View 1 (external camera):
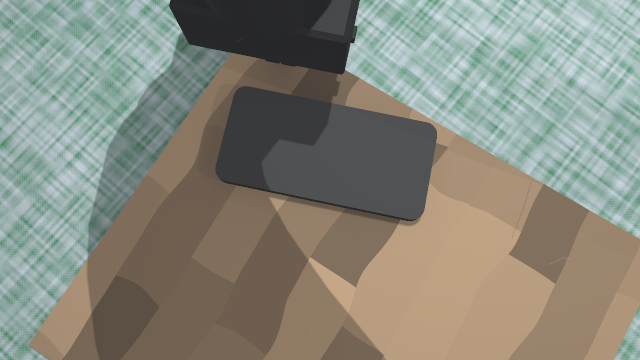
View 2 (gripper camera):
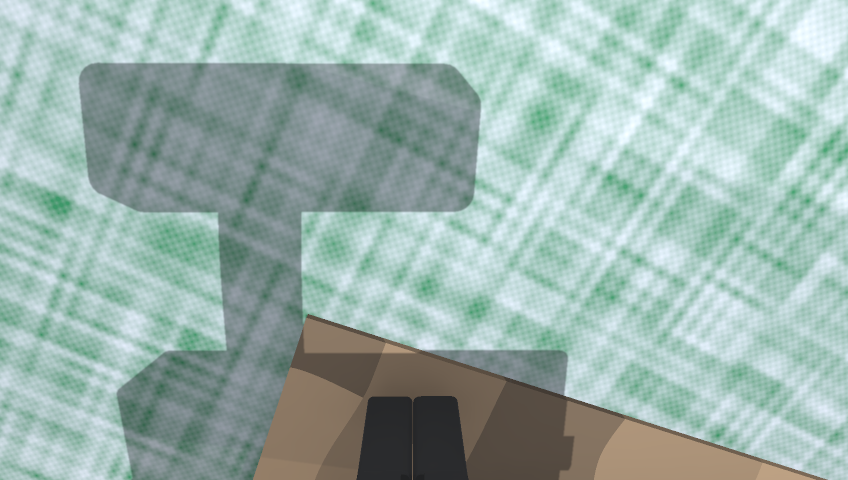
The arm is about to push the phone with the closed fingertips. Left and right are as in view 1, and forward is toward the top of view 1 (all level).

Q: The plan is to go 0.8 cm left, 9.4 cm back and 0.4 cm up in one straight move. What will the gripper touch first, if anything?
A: The phone
